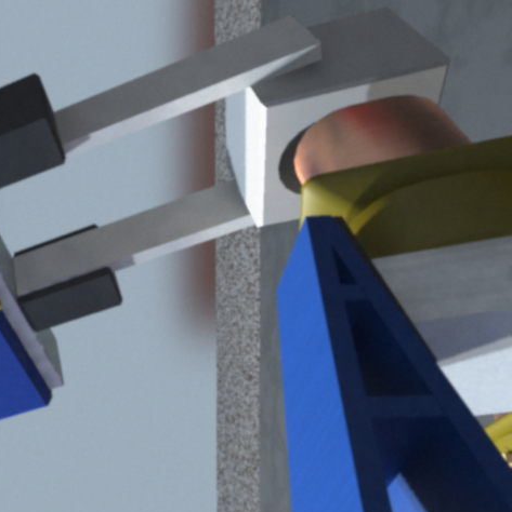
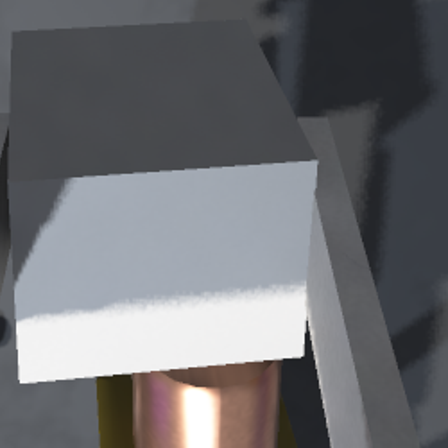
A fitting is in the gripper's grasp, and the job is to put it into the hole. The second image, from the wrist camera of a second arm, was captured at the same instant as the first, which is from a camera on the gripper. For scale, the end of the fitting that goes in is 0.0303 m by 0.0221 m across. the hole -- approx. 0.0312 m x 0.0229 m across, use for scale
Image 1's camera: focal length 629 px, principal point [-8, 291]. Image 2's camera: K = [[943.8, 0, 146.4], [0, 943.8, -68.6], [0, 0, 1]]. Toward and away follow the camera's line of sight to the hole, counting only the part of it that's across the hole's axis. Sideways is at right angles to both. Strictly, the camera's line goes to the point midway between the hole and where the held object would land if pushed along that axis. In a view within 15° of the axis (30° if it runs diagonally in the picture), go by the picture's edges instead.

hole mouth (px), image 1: [344, 153]
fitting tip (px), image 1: [364, 142]
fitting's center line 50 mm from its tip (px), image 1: [475, 303]
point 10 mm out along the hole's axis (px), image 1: [362, 176]
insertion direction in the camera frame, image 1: [-0.01, -0.70, 0.72]
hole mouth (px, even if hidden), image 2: [146, 272]
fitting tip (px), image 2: [204, 318]
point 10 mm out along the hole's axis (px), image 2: [146, 325]
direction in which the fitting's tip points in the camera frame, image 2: [0.00, -0.96, -0.30]
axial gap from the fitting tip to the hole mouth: 9.4 mm
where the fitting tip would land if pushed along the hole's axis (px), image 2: [206, 269]
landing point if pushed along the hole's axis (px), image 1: [347, 121]
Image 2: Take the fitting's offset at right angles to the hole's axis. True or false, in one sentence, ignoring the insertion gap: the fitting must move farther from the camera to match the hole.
False, it must not move farther from the camera.
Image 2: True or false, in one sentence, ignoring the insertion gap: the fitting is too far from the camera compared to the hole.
True, it is too far from the camera.
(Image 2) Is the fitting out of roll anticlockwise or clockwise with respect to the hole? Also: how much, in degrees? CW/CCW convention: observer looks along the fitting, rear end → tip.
anticlockwise, 2°
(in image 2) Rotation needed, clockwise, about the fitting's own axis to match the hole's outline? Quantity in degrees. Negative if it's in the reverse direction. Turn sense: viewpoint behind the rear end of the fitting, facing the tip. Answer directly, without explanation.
+2
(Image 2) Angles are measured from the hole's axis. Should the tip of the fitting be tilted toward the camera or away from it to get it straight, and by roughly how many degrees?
Toward the camera, 3°
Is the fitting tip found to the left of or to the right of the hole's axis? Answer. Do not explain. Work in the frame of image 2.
right
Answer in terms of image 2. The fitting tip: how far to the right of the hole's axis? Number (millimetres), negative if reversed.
+9.1
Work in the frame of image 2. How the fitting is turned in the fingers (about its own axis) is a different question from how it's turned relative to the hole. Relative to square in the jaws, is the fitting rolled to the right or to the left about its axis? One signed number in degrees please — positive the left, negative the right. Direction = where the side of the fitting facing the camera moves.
+15
